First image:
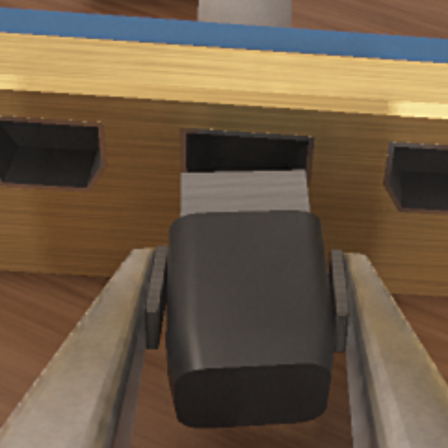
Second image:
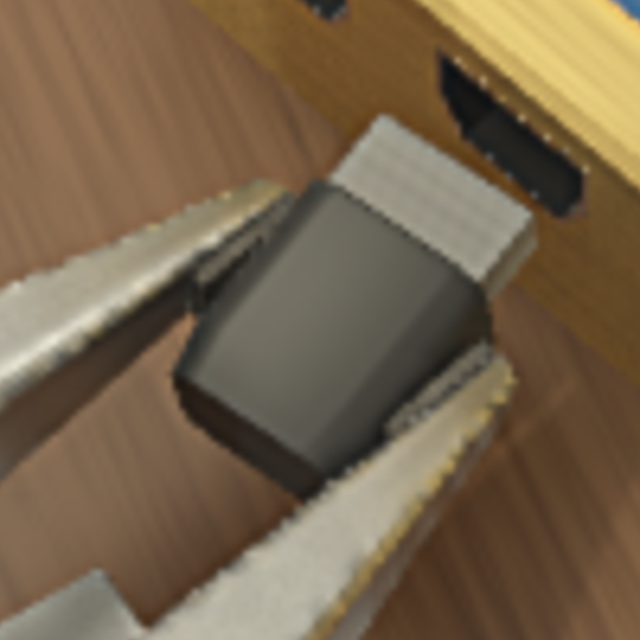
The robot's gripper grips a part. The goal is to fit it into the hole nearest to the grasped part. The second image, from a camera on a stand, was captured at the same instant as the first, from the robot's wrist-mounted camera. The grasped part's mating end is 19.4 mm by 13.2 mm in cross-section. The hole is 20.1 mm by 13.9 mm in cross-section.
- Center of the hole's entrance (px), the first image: (246, 168)
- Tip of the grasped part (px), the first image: (242, 198)
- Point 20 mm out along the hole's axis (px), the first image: (235, 256)
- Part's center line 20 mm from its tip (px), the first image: (248, 302)
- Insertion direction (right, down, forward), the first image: [0.01, -0.61, 0.79]
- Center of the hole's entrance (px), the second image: (511, 145)
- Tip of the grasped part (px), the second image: (462, 189)
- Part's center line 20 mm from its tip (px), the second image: (345, 334)
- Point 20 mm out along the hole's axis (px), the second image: (376, 267)
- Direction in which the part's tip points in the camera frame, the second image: [0.60, -0.77, 0.22]
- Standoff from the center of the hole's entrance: 7 mm
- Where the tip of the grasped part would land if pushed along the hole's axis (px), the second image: (511, 145)
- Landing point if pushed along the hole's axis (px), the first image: (246, 167)

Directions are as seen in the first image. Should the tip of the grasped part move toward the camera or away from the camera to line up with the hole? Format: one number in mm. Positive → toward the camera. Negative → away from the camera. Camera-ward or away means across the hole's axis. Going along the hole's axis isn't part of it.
0

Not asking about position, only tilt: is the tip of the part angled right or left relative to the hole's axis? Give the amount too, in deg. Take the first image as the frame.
7 degrees left

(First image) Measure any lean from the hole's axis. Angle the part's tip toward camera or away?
away

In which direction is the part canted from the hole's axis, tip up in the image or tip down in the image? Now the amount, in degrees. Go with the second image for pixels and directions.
9 degrees up

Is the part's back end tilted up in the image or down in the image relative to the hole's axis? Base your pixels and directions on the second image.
Down
